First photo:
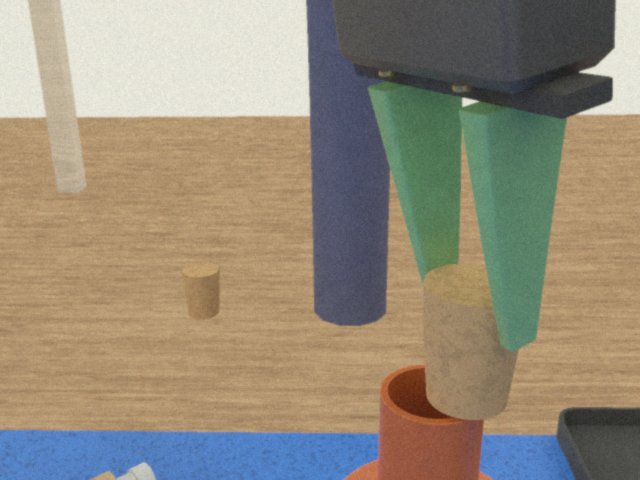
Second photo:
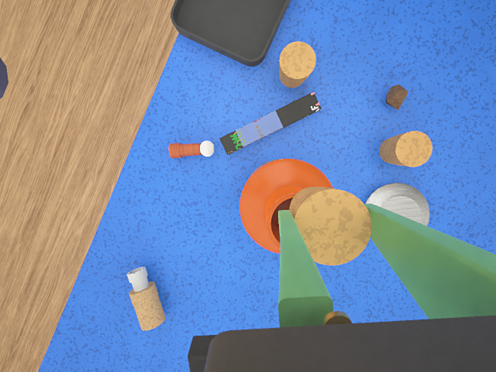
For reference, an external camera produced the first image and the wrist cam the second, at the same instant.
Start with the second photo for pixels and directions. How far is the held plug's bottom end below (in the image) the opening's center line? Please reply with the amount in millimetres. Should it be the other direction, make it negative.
-8.3
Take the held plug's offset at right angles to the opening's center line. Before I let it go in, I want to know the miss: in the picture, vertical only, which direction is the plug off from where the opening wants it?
Up
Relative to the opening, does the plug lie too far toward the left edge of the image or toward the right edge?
It lies too far toward the right edge.
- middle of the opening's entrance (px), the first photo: [432, 392]
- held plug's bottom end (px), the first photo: [466, 395]
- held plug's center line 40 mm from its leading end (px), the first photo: [474, 290]
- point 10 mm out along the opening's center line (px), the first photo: [433, 367]
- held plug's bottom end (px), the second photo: [313, 210]
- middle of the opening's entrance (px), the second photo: [297, 223]
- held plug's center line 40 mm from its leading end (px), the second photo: [330, 226]
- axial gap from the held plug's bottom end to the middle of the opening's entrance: 1.4 mm
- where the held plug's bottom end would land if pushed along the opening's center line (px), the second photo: [312, 209]
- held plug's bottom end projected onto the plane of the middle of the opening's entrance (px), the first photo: [466, 399]
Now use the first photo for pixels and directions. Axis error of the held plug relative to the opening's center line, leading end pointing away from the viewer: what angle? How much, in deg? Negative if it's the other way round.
0
